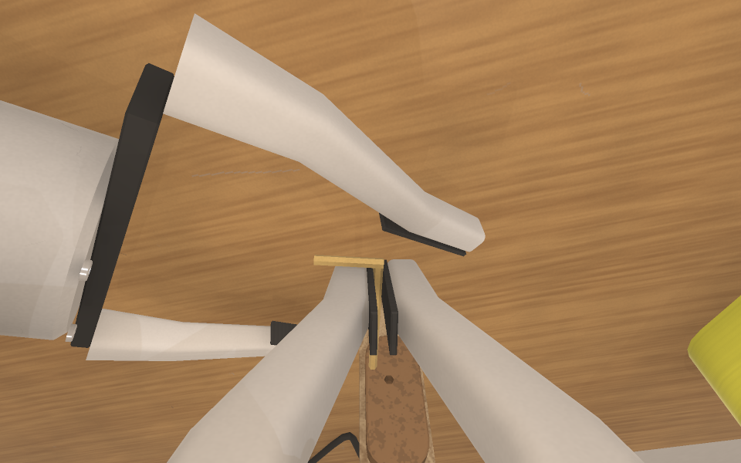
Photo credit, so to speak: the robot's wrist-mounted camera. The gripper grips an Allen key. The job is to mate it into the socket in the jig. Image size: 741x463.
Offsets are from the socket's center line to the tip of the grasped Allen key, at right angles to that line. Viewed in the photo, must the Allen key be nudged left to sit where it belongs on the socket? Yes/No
No
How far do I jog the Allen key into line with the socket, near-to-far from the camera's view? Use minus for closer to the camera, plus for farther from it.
-1.0 mm
